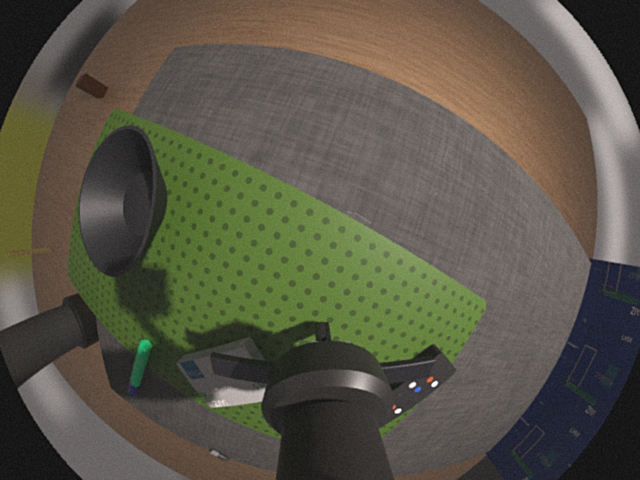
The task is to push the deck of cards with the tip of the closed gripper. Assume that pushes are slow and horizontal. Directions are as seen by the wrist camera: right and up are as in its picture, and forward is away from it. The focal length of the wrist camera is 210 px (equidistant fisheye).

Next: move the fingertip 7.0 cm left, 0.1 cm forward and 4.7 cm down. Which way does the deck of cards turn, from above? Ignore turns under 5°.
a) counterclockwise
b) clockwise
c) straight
c

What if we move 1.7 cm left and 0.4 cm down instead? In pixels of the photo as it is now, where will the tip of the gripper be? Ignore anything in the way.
(300, 332)
